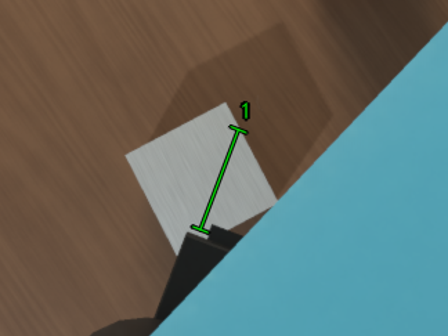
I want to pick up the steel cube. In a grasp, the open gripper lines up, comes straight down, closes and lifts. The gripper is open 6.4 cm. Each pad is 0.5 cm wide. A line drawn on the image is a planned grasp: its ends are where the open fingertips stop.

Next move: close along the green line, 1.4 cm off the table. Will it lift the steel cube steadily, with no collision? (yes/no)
no
